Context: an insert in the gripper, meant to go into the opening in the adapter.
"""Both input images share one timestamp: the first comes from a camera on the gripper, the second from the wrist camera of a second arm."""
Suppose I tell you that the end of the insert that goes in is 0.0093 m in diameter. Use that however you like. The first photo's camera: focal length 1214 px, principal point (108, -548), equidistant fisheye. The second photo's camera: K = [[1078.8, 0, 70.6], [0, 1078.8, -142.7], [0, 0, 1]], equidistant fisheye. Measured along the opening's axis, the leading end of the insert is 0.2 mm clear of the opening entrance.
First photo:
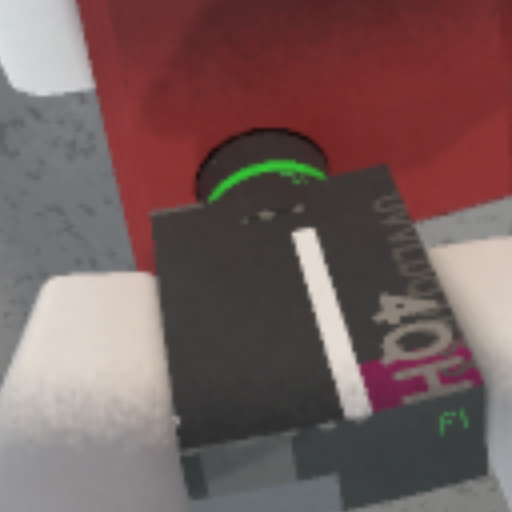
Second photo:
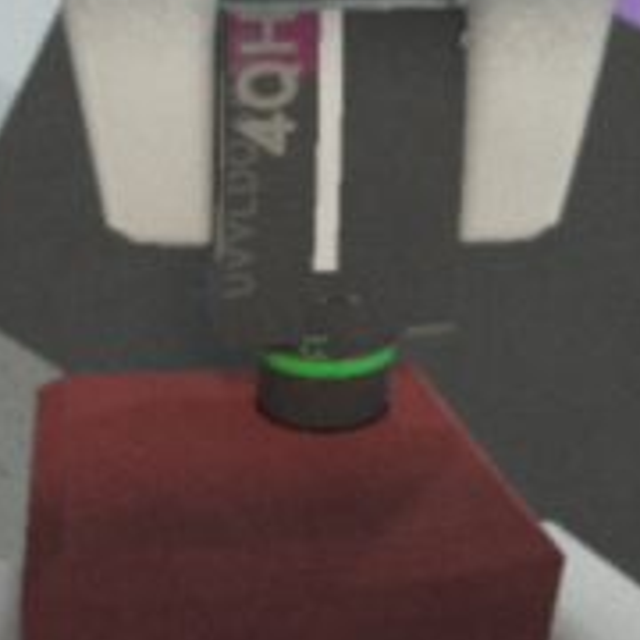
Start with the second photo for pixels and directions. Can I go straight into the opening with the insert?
Yes. It's lined up and straight, so guide it straight in.
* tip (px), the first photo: (262, 183)
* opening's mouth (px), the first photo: (262, 181)
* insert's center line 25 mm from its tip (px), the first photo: (329, 431)
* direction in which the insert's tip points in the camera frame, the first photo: [-0.03, -0.01, 1.00]
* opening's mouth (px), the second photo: (322, 403)
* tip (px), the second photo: (322, 401)
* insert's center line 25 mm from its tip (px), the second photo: (335, 48)
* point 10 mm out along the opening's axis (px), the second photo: (329, 270)
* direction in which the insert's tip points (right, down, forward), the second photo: [0.00, 1.00, -0.06]
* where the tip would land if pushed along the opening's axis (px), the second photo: (322, 403)
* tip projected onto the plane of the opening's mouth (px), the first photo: (262, 181)
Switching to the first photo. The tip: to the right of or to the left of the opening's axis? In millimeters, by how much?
0.0 mm
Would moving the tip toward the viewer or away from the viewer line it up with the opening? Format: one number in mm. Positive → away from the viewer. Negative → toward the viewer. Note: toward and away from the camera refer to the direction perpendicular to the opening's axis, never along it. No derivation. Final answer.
0.0
